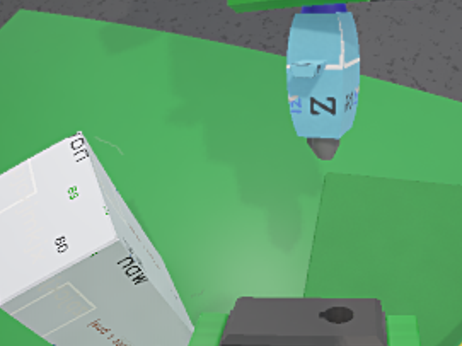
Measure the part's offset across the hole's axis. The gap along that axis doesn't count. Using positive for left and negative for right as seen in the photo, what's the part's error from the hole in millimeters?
+1.6 mm

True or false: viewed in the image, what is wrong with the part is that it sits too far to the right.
False

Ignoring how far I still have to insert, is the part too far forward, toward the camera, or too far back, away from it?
It's too far back.

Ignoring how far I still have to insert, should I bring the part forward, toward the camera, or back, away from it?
I should bring it forward.
